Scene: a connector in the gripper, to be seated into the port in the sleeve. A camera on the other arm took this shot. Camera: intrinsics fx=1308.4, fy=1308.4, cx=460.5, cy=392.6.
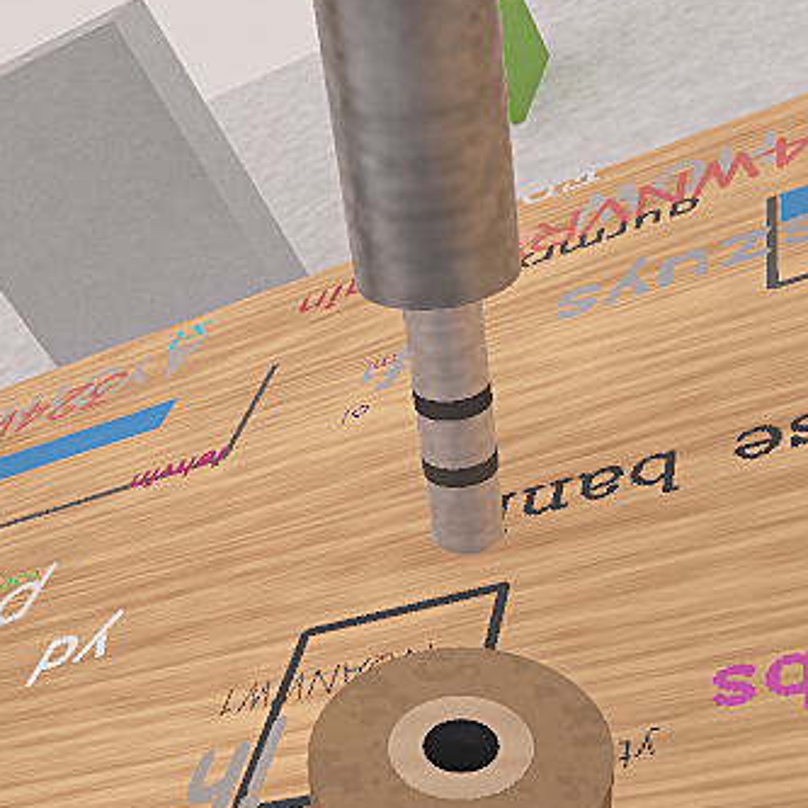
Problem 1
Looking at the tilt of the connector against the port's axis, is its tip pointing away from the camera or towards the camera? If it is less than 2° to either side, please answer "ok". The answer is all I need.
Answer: ok
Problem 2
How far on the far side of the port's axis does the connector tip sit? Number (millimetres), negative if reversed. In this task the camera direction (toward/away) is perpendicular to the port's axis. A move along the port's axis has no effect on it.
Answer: 1.0
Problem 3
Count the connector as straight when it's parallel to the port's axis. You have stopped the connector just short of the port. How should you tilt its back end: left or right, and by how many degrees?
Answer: Right, 5.6°
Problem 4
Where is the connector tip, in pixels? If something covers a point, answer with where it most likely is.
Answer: (469, 540)
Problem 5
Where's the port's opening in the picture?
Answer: (461, 746)
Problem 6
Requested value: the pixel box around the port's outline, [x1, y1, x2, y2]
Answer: [422, 719, 499, 773]
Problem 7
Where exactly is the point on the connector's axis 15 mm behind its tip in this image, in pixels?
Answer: (435, 252)
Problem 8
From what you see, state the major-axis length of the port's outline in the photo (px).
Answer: 76
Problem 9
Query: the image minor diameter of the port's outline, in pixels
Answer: 54
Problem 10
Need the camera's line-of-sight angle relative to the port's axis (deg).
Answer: 46.5
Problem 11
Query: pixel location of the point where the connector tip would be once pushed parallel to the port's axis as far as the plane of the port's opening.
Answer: (468, 732)
